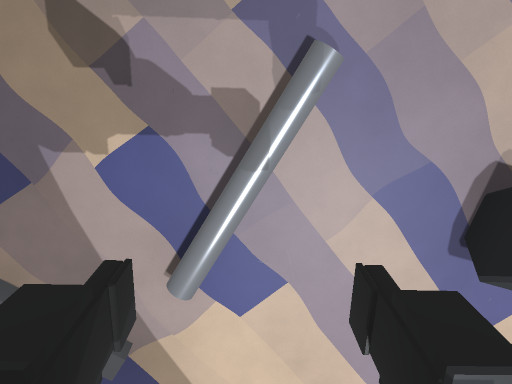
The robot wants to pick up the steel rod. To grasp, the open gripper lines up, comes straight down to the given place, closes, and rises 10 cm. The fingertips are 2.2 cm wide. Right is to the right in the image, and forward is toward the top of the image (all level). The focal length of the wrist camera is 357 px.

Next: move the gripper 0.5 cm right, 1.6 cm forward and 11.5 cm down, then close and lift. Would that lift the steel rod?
No

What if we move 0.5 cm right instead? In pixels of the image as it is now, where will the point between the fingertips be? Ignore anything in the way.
(259, 290)

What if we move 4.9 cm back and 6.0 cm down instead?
(246, 311)

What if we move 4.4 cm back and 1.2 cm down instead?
(245, 374)

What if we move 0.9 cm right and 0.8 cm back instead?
(271, 313)

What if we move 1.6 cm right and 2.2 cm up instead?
(303, 337)

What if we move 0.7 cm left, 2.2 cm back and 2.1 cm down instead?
(226, 311)
